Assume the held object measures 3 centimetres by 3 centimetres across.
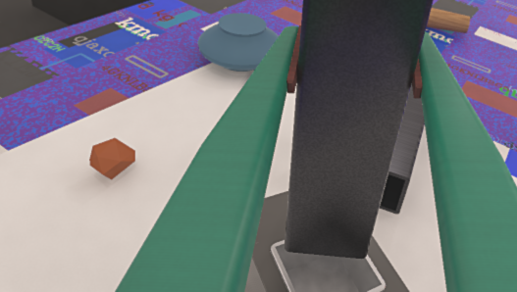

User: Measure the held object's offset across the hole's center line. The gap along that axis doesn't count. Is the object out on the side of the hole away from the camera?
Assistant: Yes
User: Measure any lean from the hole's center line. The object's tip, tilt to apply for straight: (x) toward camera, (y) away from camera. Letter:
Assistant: x
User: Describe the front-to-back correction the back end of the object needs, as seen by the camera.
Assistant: Leaning away from the camera
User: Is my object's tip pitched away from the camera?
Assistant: Yes.
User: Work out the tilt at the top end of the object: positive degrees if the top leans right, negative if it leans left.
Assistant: -2°
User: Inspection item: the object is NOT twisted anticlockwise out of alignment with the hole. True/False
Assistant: True
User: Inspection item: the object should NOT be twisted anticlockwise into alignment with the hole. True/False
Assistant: False
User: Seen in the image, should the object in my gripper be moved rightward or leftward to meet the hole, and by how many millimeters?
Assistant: Rightward, 3.5 mm
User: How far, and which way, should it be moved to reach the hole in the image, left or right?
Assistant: 3.5 mm right
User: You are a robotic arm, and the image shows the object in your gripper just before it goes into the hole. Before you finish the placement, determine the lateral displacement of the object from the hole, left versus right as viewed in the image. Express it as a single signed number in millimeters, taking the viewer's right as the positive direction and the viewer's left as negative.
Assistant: -3.5 mm
